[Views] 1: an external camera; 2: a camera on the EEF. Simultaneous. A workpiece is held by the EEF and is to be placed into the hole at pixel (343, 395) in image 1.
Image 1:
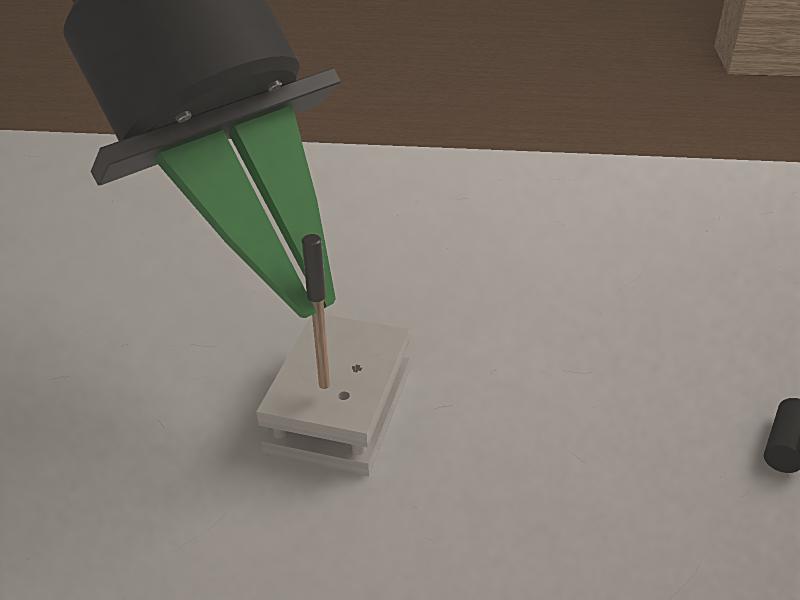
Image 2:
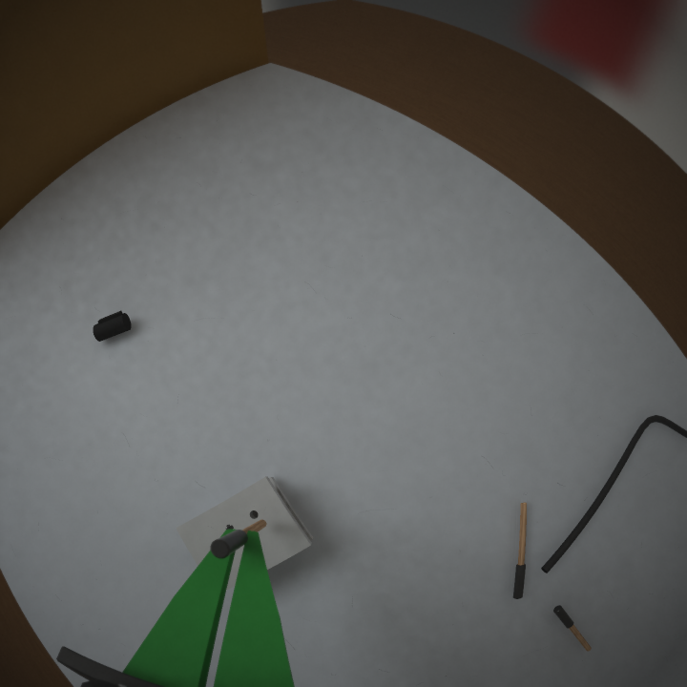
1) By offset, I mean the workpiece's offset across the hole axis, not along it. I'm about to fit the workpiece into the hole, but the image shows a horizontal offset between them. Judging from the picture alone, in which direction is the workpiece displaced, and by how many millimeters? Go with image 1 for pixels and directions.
Left, 6.8 mm.

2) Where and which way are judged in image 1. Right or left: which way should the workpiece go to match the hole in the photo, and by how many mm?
Right, 6.8 mm
